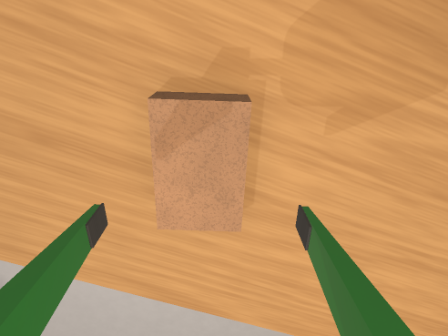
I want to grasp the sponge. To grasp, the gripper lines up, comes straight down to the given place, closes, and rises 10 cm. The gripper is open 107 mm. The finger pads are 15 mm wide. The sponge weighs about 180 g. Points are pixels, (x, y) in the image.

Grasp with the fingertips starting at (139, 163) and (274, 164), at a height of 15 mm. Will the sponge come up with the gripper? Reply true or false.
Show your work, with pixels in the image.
Way in: clear.
The fingers overlap it by 15 mm from their tips.
Width at the pads: 69 mm
Once gripped, the pads press on it head-on.
Weight: about 180 g
Center of mass: (200, 164), 0 mm horizontally from the middle of where it's gripped
The pads can hold that.
Answer: true
